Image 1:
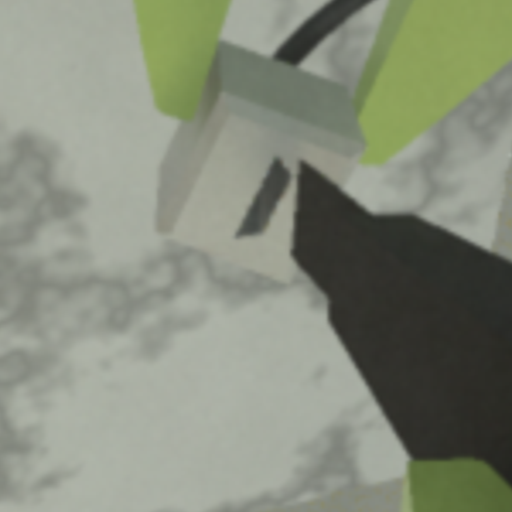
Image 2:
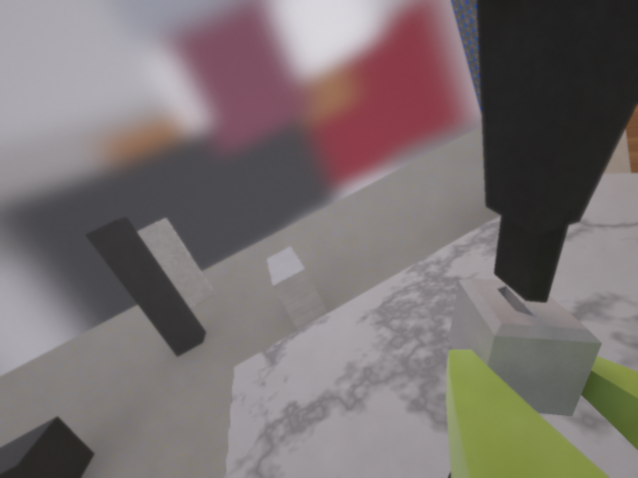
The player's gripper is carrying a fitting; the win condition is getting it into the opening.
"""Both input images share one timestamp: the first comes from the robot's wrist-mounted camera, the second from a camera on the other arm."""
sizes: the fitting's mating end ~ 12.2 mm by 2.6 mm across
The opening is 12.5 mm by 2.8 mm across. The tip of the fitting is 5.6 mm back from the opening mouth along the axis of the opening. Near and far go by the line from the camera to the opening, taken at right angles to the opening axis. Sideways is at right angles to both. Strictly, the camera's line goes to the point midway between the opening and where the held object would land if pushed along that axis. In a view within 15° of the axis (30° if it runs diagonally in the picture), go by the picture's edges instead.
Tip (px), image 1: (305, 207)
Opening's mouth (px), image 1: (266, 201)
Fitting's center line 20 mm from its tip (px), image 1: (383, 280)
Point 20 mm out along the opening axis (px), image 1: (278, 296)
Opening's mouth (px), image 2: (513, 299)
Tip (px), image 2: (514, 285)
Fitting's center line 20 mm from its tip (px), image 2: (531, 196)
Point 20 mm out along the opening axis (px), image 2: (535, 211)
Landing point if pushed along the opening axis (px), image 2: (508, 308)
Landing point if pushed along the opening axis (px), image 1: (300, 184)
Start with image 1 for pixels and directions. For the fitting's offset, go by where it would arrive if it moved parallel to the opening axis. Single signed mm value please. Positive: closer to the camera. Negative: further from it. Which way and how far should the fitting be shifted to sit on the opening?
-1.9
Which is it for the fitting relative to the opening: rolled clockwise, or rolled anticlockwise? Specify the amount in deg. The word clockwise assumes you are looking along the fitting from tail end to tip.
18° anticlockwise
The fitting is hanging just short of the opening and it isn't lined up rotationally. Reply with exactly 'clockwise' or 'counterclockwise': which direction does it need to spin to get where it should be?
clockwise
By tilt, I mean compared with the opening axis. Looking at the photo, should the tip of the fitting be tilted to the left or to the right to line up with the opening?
To the right.
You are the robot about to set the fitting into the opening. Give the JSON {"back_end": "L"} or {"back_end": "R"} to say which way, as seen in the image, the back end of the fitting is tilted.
{"back_end": "R"}
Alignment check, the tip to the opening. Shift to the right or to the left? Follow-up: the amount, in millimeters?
4.3 mm left
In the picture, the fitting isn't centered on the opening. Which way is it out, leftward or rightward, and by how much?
Rightward, 4.3 mm
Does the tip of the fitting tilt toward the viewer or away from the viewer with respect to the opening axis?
Away
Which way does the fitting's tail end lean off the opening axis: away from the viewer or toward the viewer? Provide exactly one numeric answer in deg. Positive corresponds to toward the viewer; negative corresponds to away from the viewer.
6
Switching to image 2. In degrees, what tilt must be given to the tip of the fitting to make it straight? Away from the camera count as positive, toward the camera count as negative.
-17°
